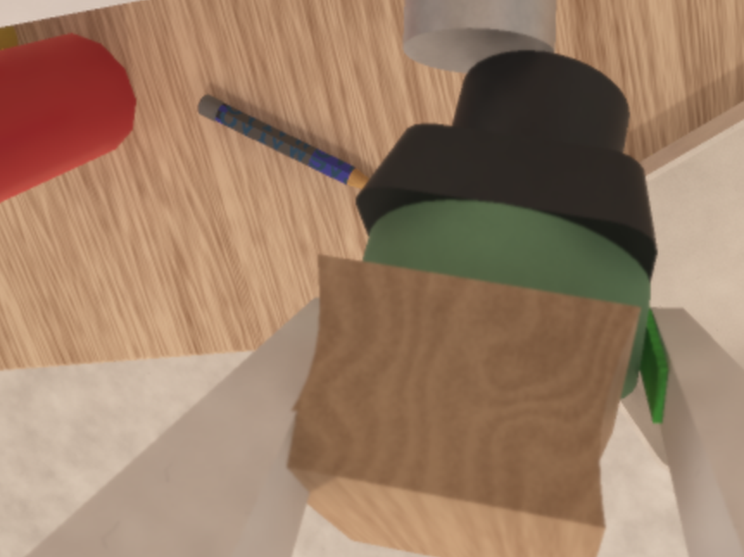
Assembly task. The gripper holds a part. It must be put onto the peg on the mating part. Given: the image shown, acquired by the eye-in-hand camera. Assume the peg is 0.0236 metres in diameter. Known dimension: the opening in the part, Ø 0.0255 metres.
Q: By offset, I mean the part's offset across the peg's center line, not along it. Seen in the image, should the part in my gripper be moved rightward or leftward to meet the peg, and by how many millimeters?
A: Leftward, 11 mm

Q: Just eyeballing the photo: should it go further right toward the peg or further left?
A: It should go further left.

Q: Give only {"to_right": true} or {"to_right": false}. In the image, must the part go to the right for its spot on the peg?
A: {"to_right": false}

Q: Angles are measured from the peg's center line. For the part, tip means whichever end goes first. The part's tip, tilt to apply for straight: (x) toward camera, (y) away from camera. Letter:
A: x

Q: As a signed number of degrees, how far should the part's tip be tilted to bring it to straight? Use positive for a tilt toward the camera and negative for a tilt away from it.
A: +20.0°

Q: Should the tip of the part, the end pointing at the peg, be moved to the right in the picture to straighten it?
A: No

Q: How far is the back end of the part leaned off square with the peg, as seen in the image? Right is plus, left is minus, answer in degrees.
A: -9.7°

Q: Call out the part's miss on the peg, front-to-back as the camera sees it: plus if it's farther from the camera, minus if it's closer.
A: +7 mm

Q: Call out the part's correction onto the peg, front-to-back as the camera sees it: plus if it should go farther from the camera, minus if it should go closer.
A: -7 mm
